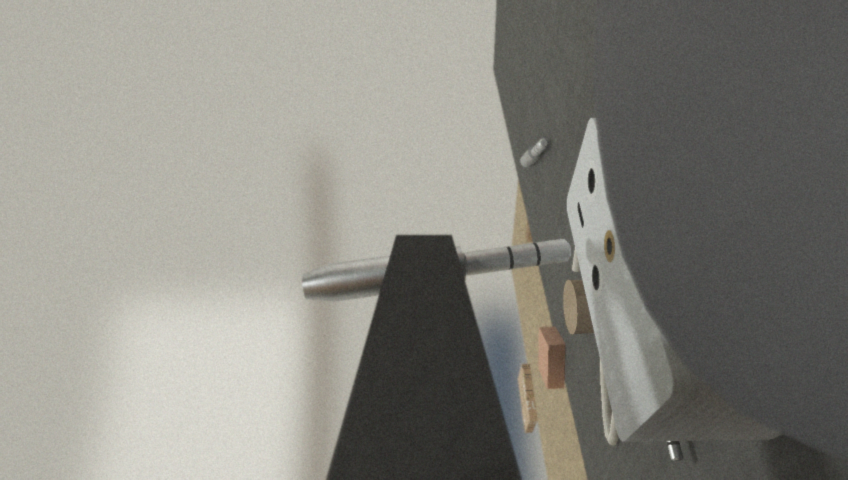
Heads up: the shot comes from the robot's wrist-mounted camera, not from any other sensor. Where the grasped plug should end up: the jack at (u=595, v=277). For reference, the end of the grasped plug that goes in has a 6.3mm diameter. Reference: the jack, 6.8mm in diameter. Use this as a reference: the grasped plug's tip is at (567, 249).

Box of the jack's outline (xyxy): [591, 264, 599, 290]
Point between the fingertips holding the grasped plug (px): (424, 261)
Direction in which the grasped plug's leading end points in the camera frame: [0.98, -0.13, 0.12]
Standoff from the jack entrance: 5.4 mm
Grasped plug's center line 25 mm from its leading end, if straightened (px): (476, 252)
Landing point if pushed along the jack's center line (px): (587, 249)
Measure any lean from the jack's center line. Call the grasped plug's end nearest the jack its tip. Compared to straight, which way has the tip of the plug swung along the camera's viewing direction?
Away from the camera
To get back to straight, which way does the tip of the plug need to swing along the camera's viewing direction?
Toward the camera
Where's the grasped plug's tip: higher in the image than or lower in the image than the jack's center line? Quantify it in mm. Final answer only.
Higher, 7.7 mm
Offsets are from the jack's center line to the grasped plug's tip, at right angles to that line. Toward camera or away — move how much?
6.0 mm toward the camera.
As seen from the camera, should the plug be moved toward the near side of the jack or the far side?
near
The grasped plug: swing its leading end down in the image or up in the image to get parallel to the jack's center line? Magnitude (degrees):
Down, 6 degrees
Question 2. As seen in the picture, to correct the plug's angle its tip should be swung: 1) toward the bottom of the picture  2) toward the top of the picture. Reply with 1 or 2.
1
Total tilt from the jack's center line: 11 degrees
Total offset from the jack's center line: 9.8 mm
